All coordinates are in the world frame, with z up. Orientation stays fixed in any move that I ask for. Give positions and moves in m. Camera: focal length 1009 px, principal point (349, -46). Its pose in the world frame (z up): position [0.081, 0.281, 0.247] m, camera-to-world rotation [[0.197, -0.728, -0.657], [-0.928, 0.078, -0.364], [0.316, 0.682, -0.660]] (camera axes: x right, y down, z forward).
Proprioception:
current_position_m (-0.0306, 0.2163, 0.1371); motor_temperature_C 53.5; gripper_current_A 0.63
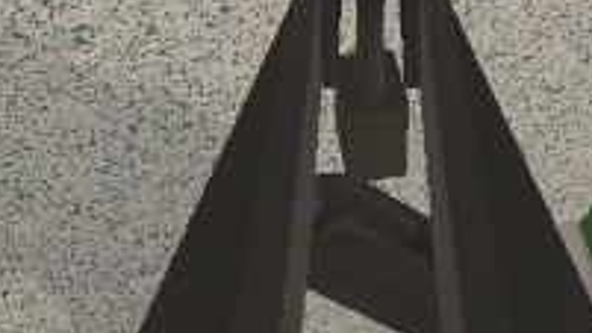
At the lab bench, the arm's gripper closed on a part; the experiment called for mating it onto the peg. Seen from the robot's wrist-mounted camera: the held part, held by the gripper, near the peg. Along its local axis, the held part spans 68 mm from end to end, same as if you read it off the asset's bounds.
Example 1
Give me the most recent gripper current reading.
0.63 A
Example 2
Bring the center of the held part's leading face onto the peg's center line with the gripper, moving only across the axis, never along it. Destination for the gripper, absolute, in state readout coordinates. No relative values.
(-0.0306, 0.2256, 0.1353)
